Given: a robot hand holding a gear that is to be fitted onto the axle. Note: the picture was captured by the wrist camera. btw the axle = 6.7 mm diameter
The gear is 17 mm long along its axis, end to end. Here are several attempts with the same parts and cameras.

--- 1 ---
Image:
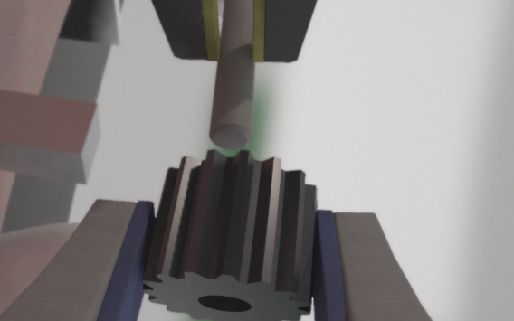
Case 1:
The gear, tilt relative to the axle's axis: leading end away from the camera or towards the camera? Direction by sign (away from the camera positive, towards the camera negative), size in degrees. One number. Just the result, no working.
0
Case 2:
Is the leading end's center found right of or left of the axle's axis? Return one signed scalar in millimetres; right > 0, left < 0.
+2
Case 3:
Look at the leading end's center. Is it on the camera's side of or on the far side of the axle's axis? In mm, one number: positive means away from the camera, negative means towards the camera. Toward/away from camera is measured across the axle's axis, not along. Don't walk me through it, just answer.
0
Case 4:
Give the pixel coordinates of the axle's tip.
(230, 140)

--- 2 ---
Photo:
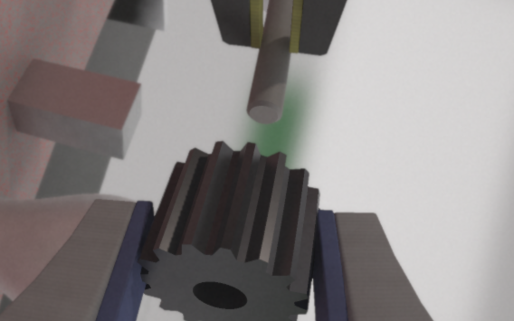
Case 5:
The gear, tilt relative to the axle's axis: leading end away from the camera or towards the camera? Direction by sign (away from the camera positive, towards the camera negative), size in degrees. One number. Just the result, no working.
+11
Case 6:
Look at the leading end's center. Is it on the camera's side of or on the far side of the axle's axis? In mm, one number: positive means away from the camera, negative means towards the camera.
-8
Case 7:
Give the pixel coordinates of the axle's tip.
(263, 115)
